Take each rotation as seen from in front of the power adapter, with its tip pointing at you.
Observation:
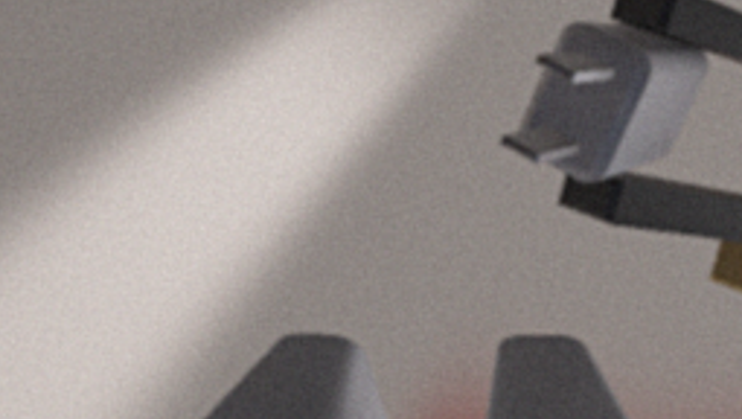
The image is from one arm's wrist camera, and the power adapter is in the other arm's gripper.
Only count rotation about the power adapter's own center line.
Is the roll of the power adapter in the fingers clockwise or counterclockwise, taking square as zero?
Clockwise
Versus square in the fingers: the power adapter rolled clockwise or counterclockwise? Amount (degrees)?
Clockwise, 11.1°
